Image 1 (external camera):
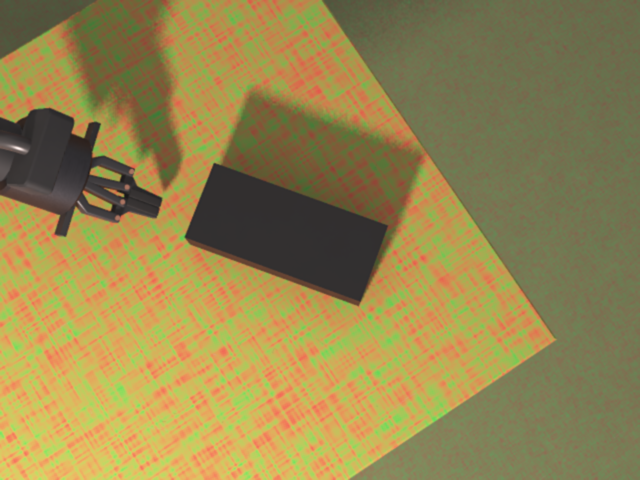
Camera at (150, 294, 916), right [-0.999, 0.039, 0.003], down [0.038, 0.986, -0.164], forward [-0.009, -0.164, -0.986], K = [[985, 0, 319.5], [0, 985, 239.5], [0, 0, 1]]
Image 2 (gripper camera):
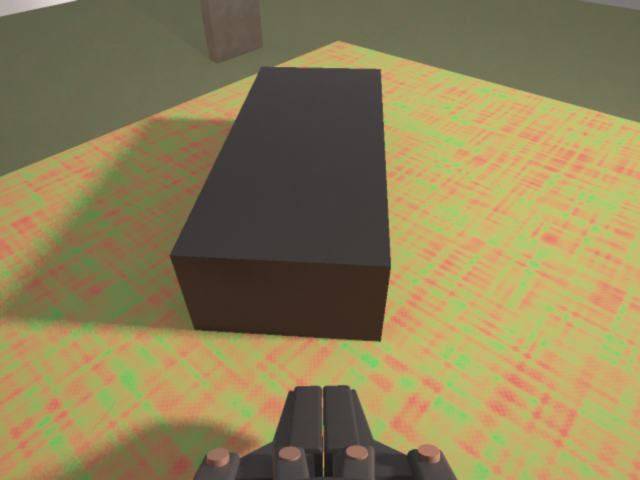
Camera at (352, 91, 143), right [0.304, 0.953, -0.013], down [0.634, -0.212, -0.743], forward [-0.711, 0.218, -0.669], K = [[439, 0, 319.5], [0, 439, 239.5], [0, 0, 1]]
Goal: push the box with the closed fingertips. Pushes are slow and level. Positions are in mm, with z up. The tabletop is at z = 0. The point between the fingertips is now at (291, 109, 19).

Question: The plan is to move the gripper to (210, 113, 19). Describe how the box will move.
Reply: It slides, and turns clockwise by about 5° (seen from above).

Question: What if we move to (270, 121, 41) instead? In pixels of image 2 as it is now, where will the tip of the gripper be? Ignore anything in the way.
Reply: (335, 295)

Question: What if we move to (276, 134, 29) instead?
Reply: (380, 325)

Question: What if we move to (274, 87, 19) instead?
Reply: (236, 379)
